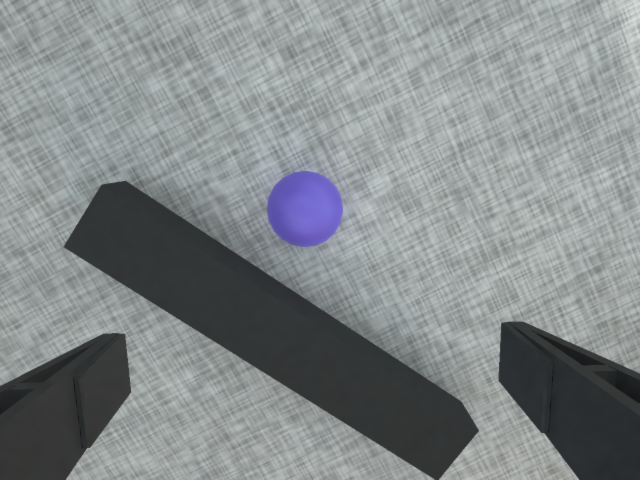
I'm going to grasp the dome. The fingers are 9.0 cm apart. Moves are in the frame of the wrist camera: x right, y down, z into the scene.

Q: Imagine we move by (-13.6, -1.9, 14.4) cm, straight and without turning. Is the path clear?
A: No.

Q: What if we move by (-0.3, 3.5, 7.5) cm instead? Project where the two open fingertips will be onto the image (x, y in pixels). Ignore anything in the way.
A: (198, 401) and (421, 394)

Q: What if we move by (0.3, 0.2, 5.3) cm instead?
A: (197, 329) and (450, 322)

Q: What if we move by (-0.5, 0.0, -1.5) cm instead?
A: (74, 383) and (500, 369)

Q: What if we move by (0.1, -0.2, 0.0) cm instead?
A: (133, 356) and (504, 345)
